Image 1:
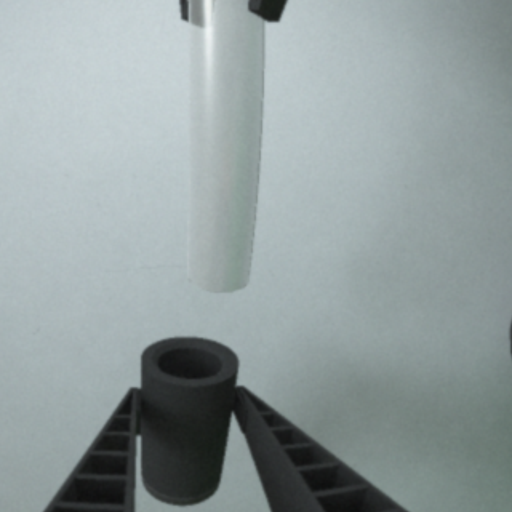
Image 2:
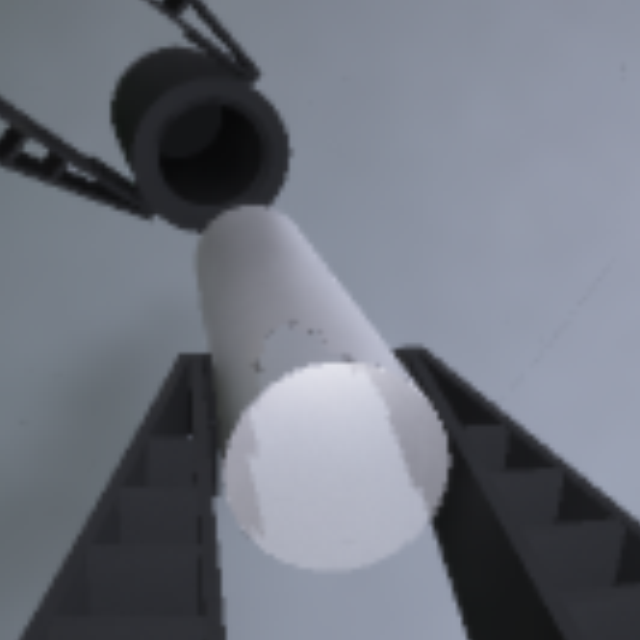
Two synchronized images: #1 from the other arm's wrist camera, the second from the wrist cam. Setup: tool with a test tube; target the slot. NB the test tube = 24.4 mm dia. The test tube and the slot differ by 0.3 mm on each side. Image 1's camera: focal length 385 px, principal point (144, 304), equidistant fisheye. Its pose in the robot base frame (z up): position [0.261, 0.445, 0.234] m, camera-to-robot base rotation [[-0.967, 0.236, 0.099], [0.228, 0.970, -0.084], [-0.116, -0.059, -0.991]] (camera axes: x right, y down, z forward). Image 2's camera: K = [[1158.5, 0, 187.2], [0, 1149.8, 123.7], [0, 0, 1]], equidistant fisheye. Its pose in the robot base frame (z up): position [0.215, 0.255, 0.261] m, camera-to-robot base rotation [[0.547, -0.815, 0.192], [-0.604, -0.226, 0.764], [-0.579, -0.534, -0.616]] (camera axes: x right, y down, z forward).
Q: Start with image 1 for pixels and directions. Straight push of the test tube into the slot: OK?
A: No. Swing the test tube's rear end 10 degrees farther from the camera, pivoting on its tip. Shift the test tube 9 mm left and 15 mm closer to the camera. Then guide it straight in.
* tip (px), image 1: (217, 278)
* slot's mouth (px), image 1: (190, 358)
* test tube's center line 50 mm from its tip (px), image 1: (225, 149)
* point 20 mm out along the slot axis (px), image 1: (192, 310)
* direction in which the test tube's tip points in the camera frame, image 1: [0.02, 0.85, 0.53]
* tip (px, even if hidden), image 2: (251, 260)
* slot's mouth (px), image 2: (211, 157)
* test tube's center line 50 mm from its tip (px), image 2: (272, 310)
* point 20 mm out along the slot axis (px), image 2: (226, 175)
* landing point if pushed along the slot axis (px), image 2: (229, 226)
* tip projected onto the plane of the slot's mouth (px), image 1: (213, 341)
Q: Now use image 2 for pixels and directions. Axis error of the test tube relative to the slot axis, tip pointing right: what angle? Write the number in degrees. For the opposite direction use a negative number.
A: +7
